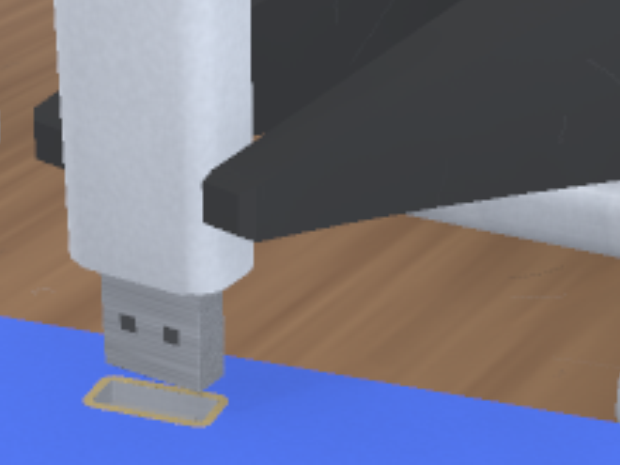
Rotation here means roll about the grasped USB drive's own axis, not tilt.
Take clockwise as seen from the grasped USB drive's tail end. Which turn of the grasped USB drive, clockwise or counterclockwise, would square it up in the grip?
clockwise
